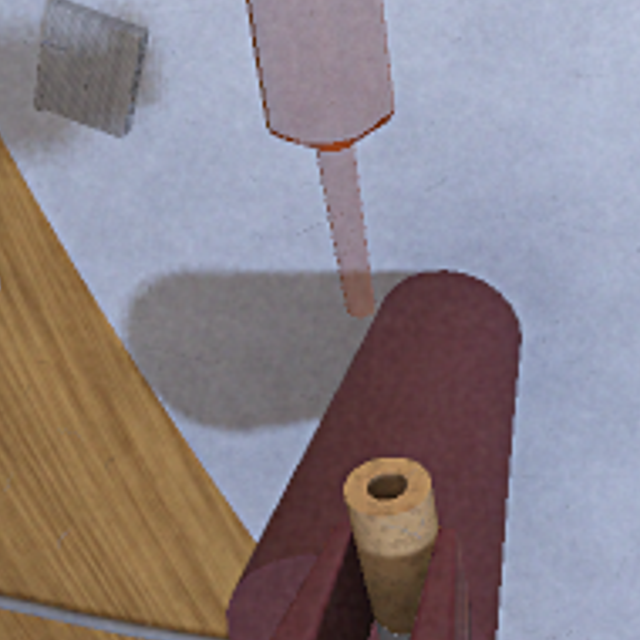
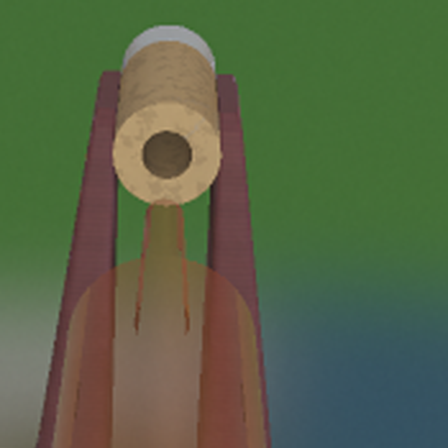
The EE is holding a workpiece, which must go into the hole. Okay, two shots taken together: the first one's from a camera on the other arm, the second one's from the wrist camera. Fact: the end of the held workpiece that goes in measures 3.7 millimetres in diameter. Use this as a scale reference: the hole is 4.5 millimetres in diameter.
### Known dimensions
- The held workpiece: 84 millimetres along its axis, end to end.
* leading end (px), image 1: (361, 309)
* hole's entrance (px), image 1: (387, 486)
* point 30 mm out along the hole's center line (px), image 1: (344, 254)
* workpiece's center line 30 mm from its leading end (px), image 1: (318, 31)
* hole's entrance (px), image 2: (166, 155)
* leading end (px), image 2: (164, 216)
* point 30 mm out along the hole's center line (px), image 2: (164, 294)
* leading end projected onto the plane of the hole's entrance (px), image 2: (166, 125)
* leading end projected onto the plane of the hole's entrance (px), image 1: (390, 469)

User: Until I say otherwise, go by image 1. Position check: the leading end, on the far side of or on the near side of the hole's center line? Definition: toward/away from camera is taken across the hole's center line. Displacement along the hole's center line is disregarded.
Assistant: far side

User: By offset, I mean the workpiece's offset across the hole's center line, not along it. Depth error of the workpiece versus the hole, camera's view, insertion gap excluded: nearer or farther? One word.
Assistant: farther

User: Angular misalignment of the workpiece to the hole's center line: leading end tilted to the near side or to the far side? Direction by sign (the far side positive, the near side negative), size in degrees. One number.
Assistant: 0

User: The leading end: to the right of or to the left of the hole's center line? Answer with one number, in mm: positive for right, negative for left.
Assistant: +0.8
